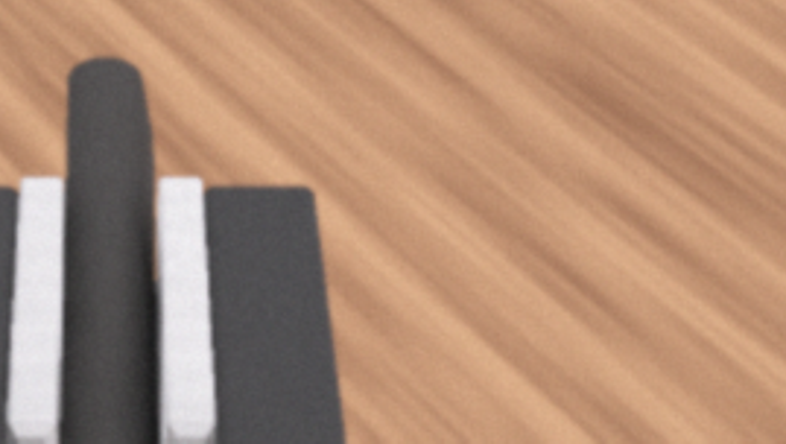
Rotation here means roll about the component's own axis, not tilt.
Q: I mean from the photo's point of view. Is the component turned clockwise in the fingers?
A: No
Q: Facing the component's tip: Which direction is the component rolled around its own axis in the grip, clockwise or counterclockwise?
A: Clockwise
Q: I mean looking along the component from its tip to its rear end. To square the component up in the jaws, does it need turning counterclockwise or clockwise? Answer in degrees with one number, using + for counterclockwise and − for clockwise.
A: 8
